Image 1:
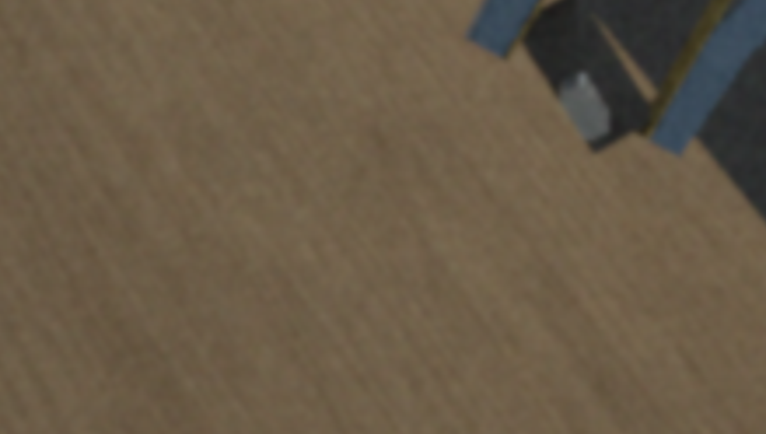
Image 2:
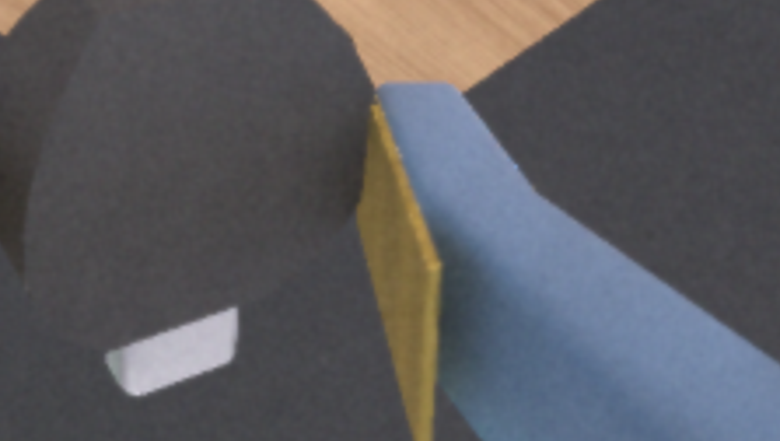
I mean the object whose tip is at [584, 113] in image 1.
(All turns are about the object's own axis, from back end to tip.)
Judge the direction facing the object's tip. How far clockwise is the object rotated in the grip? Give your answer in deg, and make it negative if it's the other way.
+27
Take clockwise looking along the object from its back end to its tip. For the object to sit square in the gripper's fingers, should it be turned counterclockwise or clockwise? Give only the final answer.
Clockwise
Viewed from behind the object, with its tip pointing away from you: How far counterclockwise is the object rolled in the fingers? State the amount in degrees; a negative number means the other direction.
+27
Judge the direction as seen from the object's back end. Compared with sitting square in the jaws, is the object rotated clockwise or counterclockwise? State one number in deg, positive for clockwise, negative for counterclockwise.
-27
